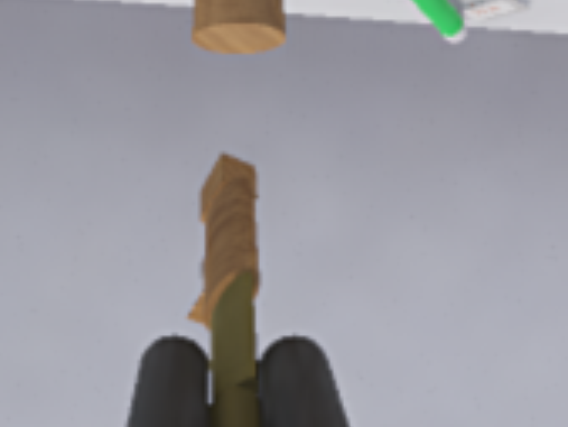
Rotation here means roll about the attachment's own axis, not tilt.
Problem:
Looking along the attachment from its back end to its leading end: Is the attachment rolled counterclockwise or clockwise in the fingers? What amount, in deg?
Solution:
26° clockwise
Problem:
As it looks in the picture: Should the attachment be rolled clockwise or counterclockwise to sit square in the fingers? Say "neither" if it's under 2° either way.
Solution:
counterclockwise
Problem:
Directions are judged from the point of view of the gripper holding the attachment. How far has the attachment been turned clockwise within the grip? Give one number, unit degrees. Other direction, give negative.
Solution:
26
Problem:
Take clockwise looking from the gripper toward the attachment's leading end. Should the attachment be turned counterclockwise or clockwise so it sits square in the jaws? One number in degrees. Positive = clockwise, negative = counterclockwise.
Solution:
-26
